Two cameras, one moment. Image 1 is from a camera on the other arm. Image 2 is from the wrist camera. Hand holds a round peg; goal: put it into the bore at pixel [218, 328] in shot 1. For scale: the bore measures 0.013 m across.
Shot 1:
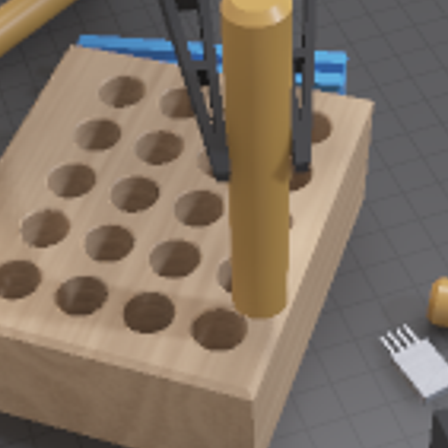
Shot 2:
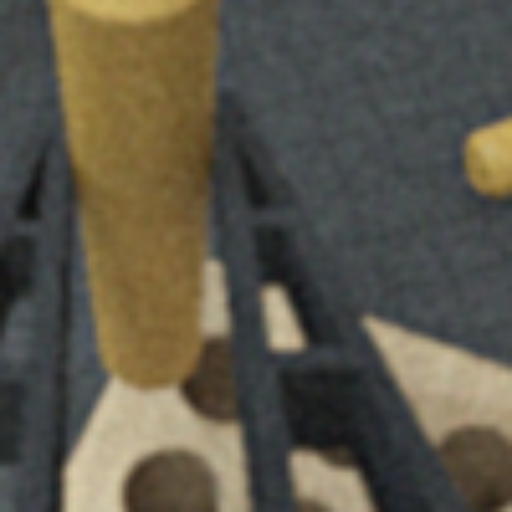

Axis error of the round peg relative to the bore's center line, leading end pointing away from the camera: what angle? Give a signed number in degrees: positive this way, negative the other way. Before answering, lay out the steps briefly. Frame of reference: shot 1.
Leading end at (260, 304)
50 mm back along its center line: (258, 128)
If it were straight, that would be at (259, 137)
The difference has a component of 9.4 px away from the camera
At about 3.58 px/mm, that's 9.4 / 3.58 = 2.6 mm
Its tail end leans asin(2.6 / 50) = 3° that way, so its leading end points towards the camera
So: -3
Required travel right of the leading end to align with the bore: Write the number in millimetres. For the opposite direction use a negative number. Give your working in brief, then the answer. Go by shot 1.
Leading end at (260, 304), bore at (218, 328)
Gap along the axis ≈ 7.9 mm
Pushed straight in, it lands at (260, 325)
Its miss has a component of 41.5 px right
Scale that way ≈ 4.21 px/mm
Offset = 41.5 / 4.21 = 9.9 mm
So: -9.9
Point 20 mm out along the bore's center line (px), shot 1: (215, 271)
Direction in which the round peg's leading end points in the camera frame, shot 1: [0.08, 0.56, 0.82]
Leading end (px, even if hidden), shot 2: (150, 349)
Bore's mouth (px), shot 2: (225, 376)
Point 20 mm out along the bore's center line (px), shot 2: (232, 309)
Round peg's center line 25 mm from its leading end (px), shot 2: (146, 265)
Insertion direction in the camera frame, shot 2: [0.03, 0.57, 0.82]
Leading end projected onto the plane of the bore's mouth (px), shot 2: (151, 374)
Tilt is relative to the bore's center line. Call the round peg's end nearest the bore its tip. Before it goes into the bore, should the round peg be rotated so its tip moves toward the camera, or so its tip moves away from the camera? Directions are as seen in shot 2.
It should be rotated so its tip moves toward the camera.
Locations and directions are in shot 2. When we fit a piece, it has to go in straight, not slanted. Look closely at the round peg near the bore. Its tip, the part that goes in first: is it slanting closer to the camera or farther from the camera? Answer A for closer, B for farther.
B
